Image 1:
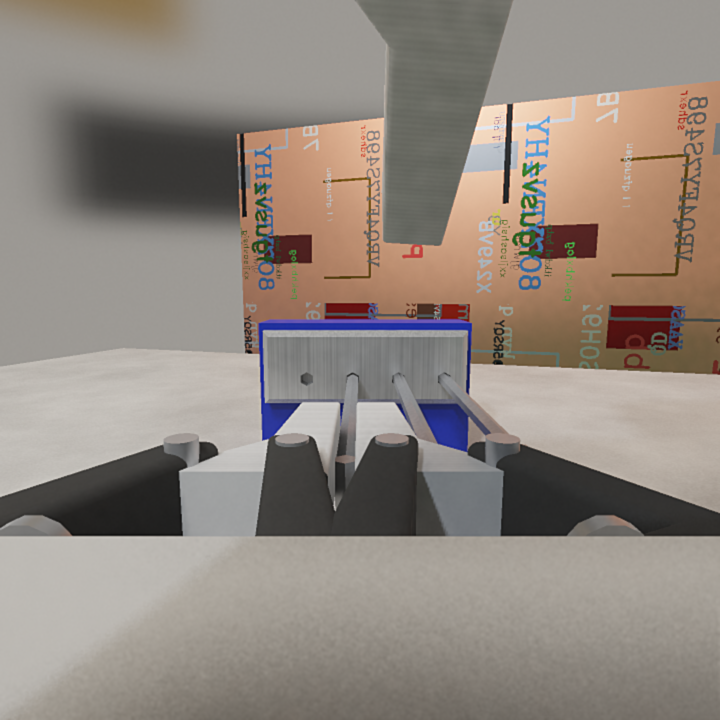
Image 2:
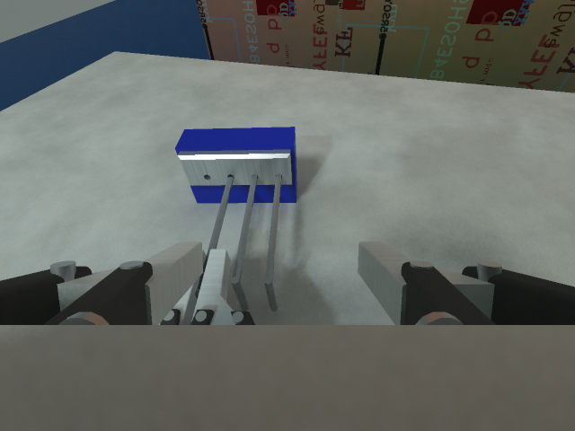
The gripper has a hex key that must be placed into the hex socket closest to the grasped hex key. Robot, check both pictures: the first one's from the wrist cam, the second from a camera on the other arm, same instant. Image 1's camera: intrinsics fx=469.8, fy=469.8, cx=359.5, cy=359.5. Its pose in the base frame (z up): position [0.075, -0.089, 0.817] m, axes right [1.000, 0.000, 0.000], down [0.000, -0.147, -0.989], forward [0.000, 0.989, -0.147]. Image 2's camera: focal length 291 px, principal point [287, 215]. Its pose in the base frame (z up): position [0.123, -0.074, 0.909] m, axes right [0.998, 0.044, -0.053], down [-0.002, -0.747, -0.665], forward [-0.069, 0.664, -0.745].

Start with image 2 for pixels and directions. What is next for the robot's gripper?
It's lined up and straight, so push it straight in.
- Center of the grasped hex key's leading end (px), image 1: [352, 379]
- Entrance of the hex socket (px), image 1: [352, 379]
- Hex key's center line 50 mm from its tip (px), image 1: [349, 420]
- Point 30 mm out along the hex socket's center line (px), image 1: [350, 399]
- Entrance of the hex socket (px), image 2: [230, 177]
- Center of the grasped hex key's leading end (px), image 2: [230, 178]
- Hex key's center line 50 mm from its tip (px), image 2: [214, 241]
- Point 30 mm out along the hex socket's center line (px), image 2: [222, 210]
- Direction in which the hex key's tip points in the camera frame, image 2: [0.04, -0.75, 0.66]
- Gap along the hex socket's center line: 1.8 mm
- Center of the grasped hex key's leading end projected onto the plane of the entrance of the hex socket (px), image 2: [231, 176]
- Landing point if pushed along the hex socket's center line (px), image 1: [352, 378]
